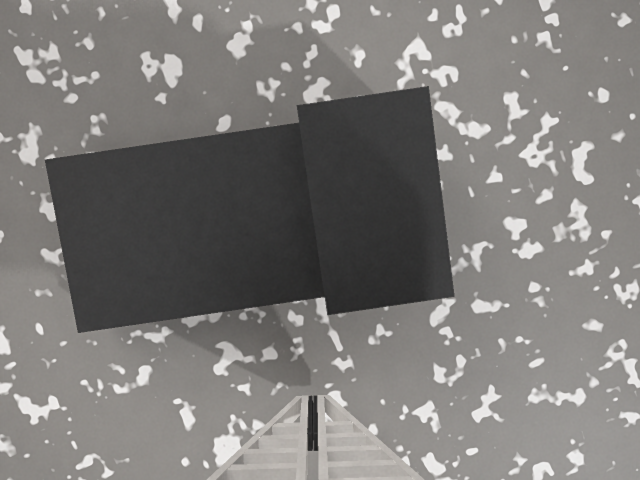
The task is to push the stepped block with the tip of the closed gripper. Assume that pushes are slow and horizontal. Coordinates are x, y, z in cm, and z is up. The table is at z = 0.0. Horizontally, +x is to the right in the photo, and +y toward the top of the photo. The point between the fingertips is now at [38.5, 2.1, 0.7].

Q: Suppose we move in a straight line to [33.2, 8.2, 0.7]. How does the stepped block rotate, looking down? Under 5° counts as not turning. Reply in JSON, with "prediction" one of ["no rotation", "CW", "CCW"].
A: {"prediction": "CW"}
